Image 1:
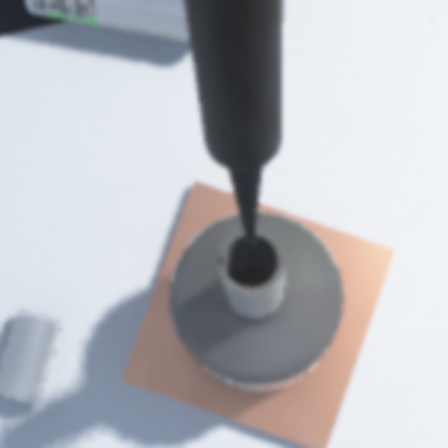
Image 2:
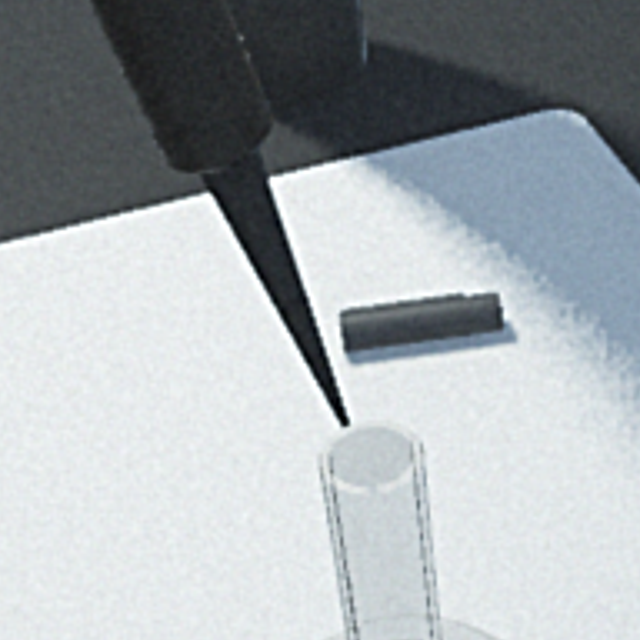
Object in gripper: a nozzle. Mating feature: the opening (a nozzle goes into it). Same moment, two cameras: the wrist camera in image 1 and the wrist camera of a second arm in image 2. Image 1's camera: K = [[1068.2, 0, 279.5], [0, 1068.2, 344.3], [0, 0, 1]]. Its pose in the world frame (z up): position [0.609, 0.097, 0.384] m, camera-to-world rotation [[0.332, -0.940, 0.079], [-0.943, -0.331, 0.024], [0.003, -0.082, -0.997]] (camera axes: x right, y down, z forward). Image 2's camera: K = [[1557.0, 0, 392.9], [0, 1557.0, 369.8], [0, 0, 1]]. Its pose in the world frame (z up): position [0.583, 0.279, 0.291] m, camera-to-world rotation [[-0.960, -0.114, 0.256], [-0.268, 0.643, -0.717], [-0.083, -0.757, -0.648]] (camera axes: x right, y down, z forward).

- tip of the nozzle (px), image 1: (250, 243)
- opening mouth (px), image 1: (251, 261)
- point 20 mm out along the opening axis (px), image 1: (249, 246)
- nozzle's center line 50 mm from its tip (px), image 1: (243, 144)
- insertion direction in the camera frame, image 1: [0.00, 0.08, 1.00]
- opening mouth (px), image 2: (370, 456)
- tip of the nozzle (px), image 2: (345, 424)
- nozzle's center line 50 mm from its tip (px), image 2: (227, 157)
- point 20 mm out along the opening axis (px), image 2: (358, 356)
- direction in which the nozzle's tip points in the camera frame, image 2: [0.29, 0.72, 0.64]
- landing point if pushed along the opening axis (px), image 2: (350, 458)
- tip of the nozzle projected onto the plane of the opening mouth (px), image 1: (251, 248)
